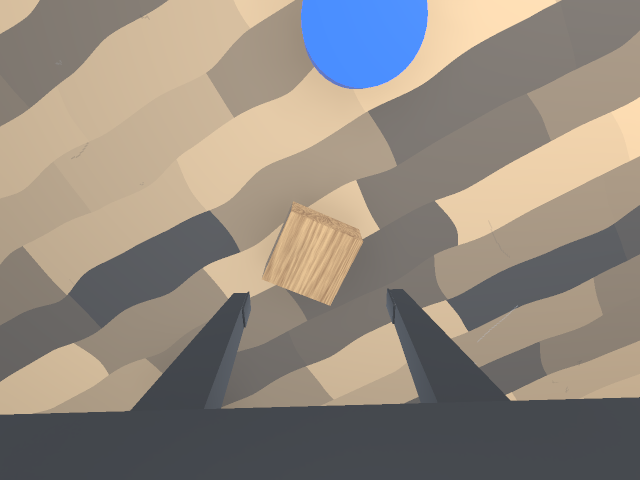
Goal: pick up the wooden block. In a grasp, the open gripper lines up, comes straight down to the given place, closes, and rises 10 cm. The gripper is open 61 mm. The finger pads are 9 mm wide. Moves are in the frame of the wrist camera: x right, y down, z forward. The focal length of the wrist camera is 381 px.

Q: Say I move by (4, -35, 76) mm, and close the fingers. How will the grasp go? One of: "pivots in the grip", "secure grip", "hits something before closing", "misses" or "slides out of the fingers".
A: slides out of the fingers
